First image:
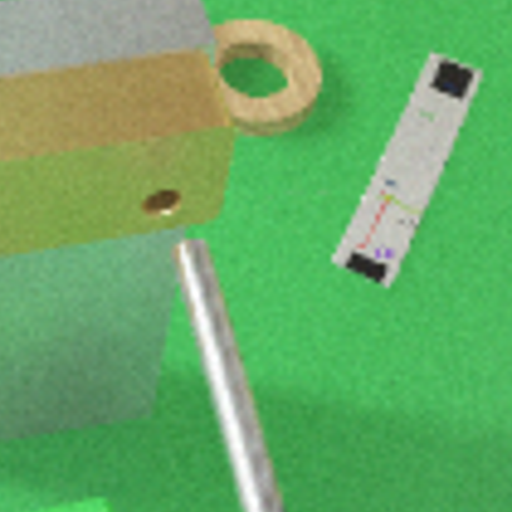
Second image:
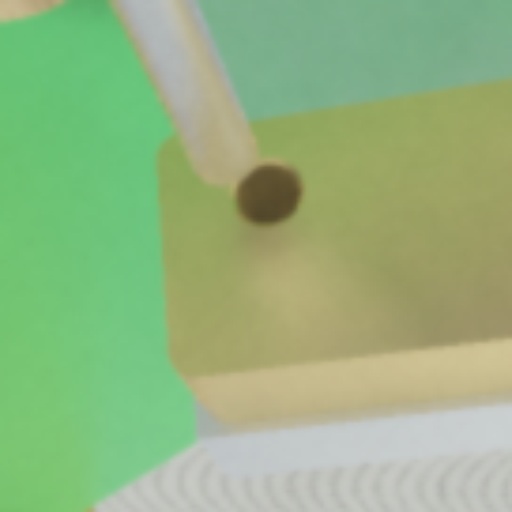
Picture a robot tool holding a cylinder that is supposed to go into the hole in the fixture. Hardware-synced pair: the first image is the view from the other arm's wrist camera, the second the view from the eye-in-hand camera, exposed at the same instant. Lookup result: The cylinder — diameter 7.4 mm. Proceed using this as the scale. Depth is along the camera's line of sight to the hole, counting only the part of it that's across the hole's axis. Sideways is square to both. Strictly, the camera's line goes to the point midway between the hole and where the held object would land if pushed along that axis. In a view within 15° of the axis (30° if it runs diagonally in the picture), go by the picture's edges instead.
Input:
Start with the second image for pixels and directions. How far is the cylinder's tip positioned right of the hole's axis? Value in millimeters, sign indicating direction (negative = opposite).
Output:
-2.4
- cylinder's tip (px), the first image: [189, 249]
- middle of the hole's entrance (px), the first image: [162, 203]
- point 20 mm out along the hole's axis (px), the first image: [188, 289]
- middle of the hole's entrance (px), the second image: [266, 192]
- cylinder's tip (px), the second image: [224, 155]
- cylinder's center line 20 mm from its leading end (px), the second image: [185, 70]
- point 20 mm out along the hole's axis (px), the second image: [231, 117]
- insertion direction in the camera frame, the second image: [0.31, 0.40, 0.86]
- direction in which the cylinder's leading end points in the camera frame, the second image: [0.30, 0.41, 0.86]
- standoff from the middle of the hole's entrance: 11.4 mm
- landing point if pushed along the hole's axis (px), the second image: [245, 195]
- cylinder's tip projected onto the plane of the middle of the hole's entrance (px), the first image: [174, 201]
